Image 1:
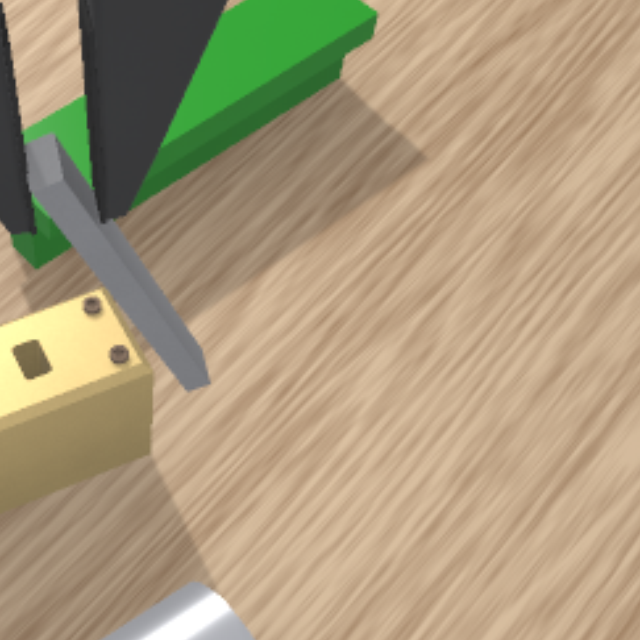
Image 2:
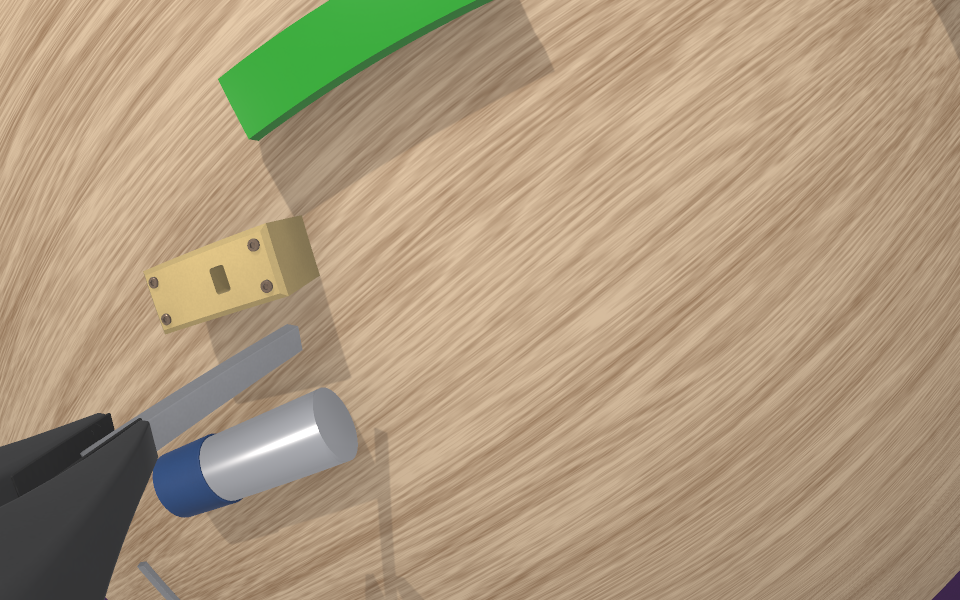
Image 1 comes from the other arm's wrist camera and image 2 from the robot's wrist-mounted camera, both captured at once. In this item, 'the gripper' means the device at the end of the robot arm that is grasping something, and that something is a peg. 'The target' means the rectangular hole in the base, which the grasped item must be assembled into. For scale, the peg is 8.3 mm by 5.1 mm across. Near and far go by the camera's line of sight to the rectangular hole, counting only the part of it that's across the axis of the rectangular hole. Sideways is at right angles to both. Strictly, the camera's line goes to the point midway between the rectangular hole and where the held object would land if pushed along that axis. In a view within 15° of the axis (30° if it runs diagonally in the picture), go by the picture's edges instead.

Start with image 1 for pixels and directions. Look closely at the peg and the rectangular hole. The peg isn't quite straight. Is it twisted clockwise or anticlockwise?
clockwise

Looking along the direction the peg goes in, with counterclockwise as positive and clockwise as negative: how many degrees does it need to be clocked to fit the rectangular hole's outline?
15°

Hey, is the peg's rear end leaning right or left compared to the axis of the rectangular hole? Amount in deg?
Left, 20°

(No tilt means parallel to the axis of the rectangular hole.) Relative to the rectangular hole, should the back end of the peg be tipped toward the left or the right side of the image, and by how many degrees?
Toward the right side, 20 degrees

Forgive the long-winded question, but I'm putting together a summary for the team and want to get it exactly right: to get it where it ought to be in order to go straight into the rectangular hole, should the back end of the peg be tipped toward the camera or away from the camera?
Away

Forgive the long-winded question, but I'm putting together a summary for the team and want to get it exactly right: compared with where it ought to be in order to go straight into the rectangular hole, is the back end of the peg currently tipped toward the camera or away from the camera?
Toward

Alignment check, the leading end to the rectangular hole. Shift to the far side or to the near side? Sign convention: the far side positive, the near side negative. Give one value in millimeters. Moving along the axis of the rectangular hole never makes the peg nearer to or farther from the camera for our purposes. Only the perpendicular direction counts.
12

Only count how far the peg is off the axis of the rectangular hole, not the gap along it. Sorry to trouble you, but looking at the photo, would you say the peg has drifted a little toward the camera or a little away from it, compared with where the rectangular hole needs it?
toward
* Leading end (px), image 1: (194, 370)
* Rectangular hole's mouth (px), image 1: (31, 359)
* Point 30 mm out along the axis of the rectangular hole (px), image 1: (19, 267)
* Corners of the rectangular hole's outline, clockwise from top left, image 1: (9, 347), (36, 337), (53, 371), (26, 381)
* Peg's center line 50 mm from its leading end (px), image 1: (104, 246)
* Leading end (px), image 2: (294, 337)
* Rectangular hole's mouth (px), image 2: (219, 279)
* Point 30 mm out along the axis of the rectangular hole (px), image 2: (170, 301)
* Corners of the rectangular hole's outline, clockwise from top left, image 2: (208, 269), (222, 264), (231, 290), (217, 295)
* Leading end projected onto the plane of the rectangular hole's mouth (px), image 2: (306, 326)
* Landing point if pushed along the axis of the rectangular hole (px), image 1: (191, 401)
